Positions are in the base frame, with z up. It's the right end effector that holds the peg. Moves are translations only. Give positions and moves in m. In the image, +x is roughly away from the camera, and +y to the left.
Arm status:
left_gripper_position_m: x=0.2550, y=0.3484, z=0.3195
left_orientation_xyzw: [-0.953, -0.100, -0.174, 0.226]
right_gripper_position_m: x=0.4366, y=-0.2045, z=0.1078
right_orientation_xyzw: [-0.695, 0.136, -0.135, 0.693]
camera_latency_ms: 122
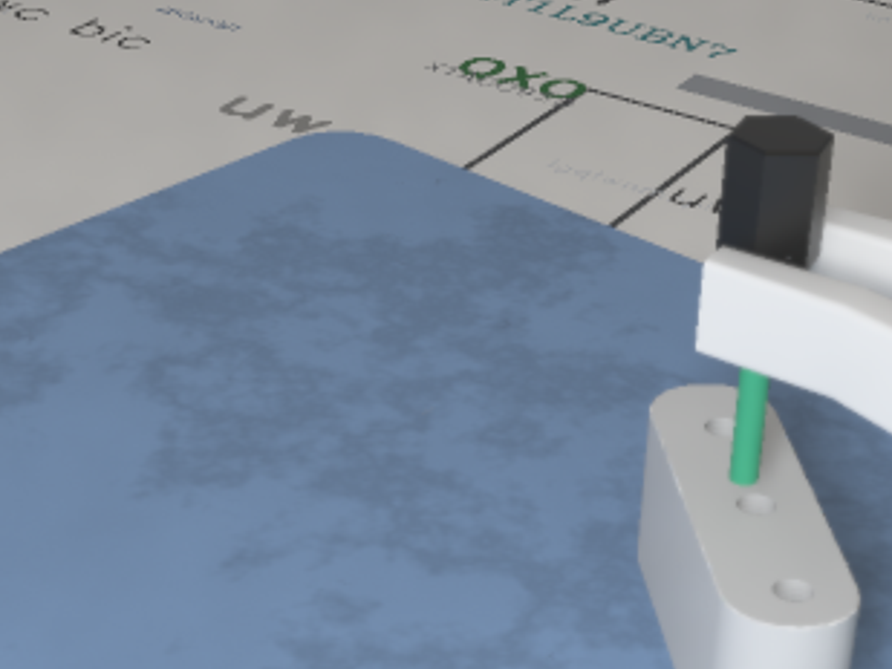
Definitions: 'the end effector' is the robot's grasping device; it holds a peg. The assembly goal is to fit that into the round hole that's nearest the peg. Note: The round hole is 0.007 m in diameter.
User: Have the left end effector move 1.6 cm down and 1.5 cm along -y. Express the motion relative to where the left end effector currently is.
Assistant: x=0.0000, y=-0.0150, z=-0.0160

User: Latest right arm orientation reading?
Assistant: [-0.695, 0.136, -0.135, 0.693]

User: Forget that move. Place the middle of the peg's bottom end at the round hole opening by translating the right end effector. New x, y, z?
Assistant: x=0.4354, y=-0.2072, z=0.1035
